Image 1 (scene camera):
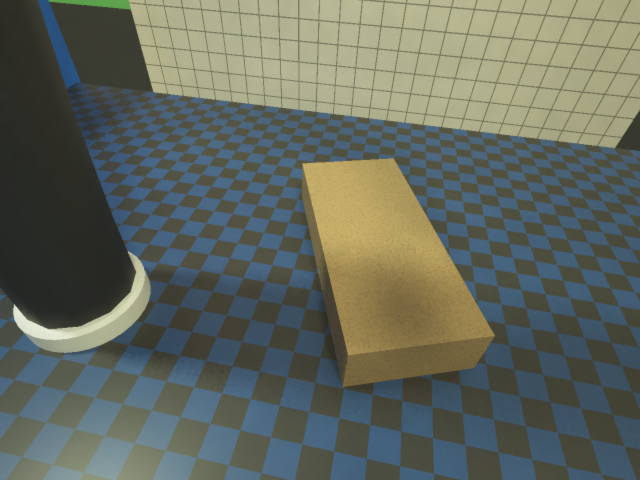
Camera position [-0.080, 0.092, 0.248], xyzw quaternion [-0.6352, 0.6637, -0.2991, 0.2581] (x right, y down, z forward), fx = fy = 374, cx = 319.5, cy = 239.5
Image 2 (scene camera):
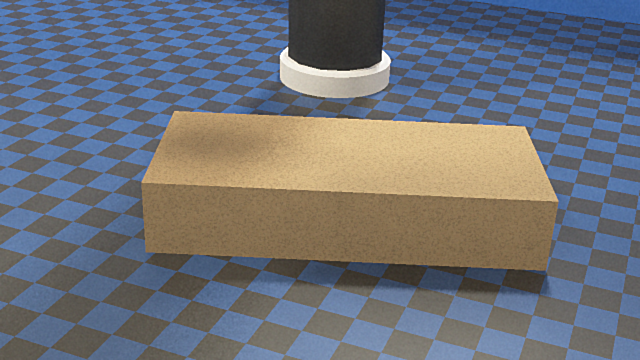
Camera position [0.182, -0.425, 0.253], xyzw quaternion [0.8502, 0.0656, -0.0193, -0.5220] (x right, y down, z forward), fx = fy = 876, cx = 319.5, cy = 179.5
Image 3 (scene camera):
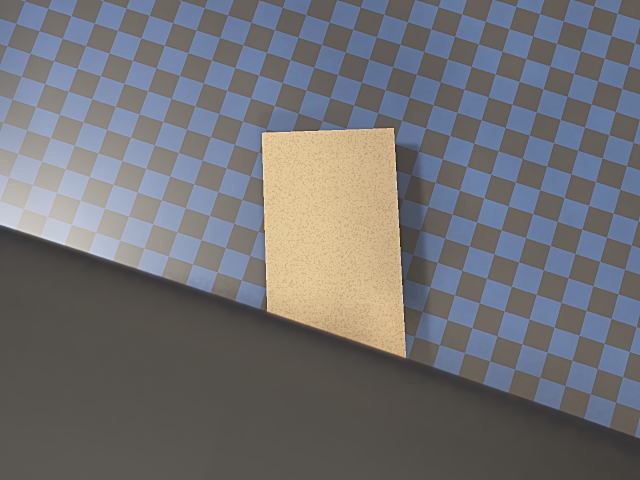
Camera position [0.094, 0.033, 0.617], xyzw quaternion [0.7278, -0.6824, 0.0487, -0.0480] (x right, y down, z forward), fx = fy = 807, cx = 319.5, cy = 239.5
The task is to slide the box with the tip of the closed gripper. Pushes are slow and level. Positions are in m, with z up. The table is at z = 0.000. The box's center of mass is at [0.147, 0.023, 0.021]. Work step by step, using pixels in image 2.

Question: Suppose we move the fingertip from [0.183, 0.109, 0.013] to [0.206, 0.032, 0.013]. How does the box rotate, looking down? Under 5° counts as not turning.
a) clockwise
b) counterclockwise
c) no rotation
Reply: Center of mass: [347, 185]
Path: [414, 142] to [449, 200]
Looking along the push, its line passes 0.059 m left of the center of mass.
Pushing on the left turns it clockwise.
Answer: a
